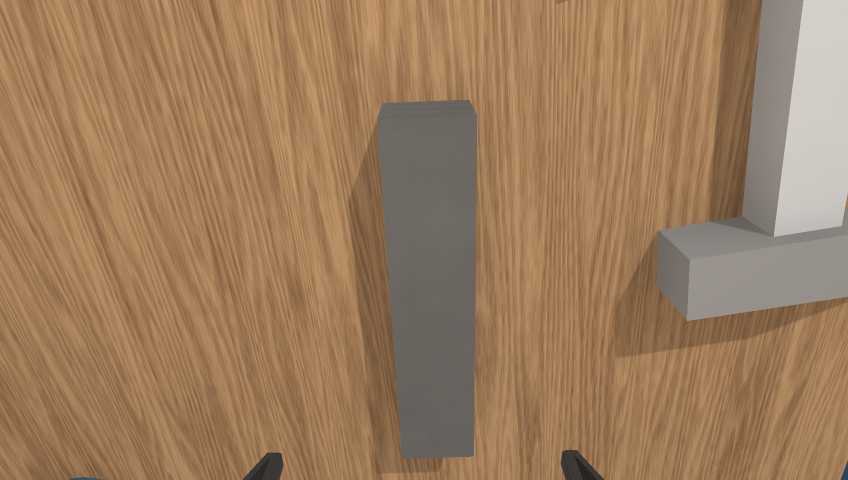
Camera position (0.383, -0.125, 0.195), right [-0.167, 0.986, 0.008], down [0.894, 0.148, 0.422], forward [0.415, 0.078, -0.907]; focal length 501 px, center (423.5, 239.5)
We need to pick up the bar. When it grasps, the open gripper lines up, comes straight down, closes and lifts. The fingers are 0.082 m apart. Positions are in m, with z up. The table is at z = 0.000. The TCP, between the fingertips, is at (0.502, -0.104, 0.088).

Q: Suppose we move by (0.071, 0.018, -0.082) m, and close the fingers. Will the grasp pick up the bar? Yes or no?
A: No

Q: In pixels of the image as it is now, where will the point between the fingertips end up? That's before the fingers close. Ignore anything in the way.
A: (432, 429)

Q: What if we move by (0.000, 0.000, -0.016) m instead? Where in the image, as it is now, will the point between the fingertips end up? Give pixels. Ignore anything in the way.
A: (422, 417)

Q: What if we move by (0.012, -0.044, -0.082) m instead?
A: (320, 316)

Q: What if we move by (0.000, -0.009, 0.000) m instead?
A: (391, 454)

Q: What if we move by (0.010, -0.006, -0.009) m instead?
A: (398, 456)

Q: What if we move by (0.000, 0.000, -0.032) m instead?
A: (421, 384)
